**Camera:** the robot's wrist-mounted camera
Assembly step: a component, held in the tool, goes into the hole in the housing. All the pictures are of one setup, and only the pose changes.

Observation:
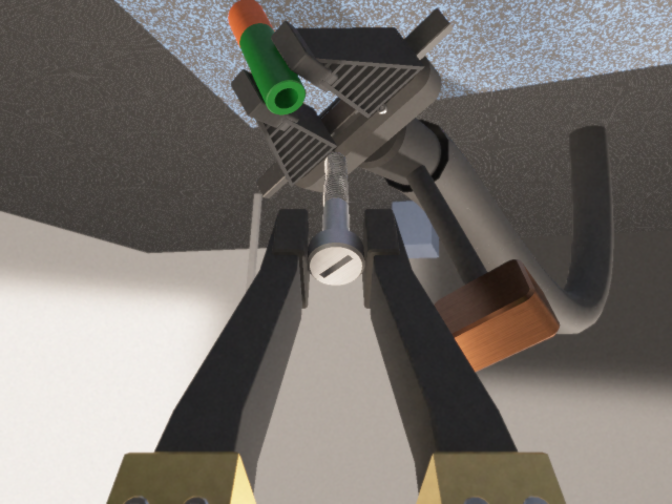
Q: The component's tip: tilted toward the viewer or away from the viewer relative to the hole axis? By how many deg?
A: away, 27°
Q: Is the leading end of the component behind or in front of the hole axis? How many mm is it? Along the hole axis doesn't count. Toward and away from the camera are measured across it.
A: behind, 8.3 mm
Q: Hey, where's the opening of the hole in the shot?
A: (286, 98)
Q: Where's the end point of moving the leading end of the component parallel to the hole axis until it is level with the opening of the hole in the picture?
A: (307, 106)
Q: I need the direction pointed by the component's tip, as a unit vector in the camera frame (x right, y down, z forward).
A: [0.00, -0.66, 0.75]

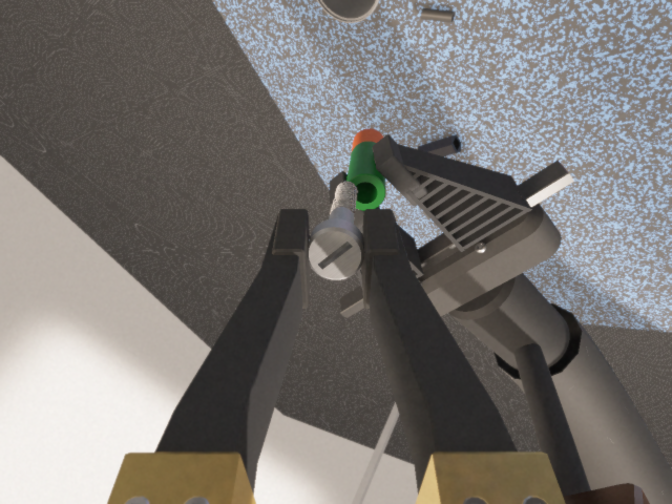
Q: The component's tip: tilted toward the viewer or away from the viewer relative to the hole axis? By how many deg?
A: away, 9°
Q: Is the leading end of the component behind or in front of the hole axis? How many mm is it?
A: in front, 1.6 mm
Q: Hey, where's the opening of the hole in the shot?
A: (365, 193)
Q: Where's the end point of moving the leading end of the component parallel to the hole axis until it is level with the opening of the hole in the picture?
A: (347, 187)
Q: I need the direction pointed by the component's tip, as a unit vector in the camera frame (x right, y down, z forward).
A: [0.08, -0.43, 0.90]

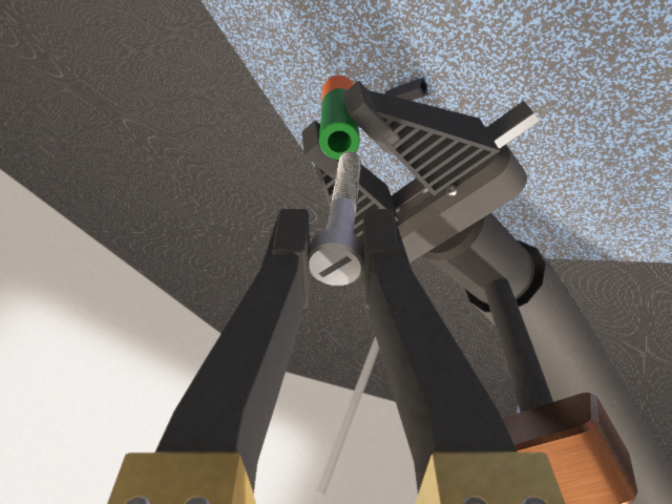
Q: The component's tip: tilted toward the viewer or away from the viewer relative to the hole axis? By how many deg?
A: 0°
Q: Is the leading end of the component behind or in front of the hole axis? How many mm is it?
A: in front, 0.2 mm
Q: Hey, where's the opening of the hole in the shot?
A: (339, 141)
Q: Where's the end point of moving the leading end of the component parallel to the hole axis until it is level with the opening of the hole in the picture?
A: (349, 141)
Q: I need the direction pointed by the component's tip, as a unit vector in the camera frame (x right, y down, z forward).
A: [0.10, -0.66, 0.74]

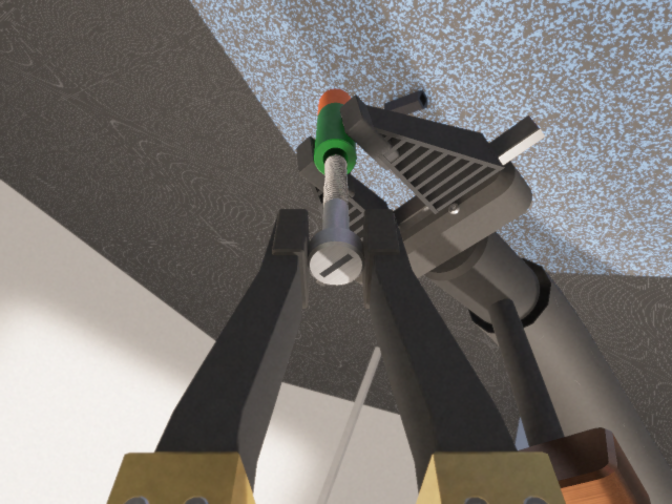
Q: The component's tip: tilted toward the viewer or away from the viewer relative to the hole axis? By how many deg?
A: 0°
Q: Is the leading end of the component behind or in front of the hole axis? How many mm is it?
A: behind, 0.5 mm
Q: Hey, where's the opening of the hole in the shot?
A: (335, 159)
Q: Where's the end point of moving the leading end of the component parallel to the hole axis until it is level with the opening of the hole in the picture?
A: (335, 160)
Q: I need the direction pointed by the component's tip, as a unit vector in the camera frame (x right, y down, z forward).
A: [0.00, -0.64, 0.77]

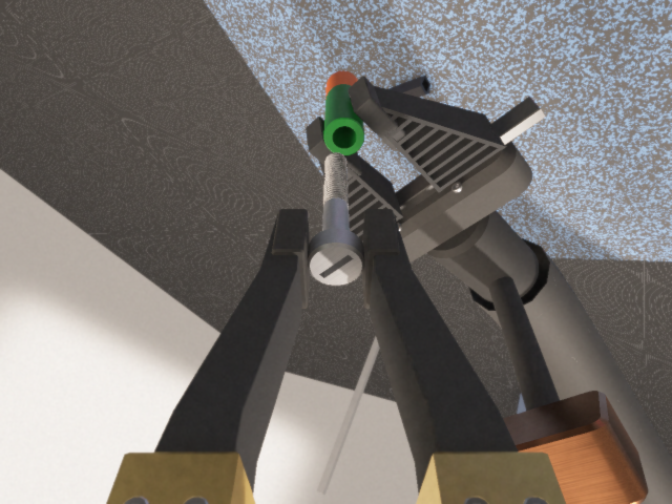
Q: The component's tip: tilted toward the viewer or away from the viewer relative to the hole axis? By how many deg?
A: 0°
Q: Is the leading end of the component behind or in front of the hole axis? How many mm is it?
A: behind, 2.1 mm
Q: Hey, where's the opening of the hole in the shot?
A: (344, 137)
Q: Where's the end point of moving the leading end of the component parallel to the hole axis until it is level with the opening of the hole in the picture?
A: (335, 142)
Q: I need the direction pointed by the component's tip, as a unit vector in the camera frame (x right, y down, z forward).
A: [0.00, -0.66, 0.75]
